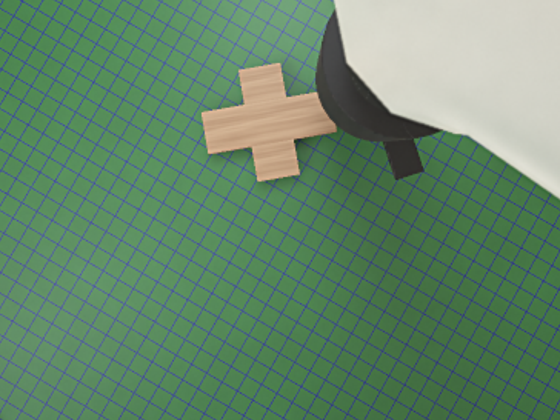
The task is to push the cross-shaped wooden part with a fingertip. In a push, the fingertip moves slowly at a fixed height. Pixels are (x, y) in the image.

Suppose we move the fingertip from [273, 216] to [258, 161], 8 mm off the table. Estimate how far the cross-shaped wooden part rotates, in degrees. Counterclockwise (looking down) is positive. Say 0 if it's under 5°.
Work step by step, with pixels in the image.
In the image, it goes mostly up.
The center of mass is at [269, 122].
The push's line passes left of the center of mass.
Pushing up, left of the center of mass, turns it clockwise.
Answer: -9
